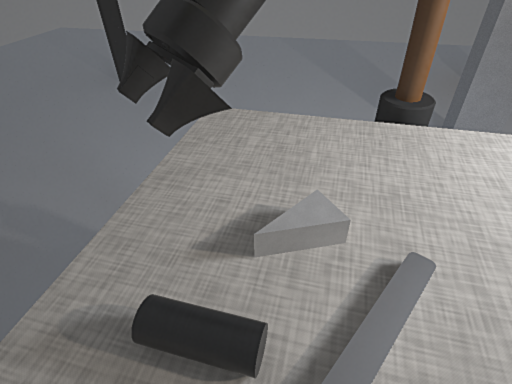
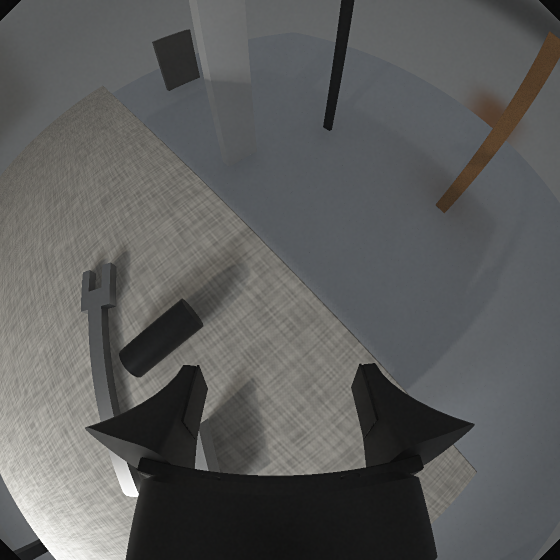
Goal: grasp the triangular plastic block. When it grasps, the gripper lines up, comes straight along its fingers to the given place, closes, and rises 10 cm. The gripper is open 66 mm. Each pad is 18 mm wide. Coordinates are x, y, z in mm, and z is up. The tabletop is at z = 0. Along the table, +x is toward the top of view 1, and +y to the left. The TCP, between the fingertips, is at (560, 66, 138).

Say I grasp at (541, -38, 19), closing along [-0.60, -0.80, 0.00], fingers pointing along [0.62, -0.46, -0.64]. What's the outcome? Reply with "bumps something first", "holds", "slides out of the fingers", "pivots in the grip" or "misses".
holds
